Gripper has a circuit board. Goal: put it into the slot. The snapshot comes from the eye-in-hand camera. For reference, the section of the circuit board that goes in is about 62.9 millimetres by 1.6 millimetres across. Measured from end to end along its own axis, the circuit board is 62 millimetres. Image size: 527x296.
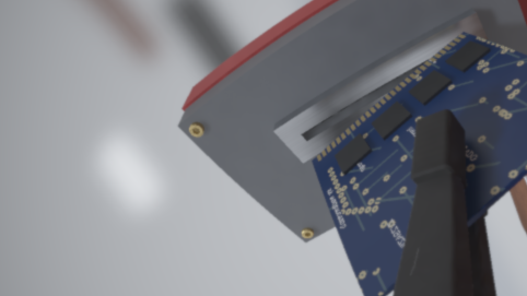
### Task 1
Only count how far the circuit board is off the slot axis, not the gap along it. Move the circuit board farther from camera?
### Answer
Yes

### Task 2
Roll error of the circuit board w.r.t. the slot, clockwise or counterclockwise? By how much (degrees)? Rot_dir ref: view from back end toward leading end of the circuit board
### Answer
5 degrees counterclockwise

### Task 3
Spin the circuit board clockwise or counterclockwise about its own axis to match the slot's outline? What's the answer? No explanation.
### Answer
clockwise

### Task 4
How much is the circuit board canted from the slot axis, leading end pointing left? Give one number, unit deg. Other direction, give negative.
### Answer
12

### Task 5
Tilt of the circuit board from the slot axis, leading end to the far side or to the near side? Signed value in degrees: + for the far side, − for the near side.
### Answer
7
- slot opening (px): (382, 90)
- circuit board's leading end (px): (388, 95)
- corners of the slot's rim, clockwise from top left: (300, 134), (465, 38), (469, 47), (306, 141)
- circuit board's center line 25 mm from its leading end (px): (419, 124)
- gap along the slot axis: 10.0 mm
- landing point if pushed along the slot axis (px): (383, 81)
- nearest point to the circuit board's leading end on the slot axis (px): (387, 105)
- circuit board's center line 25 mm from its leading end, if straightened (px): (404, 141)
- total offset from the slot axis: 3.4 mm
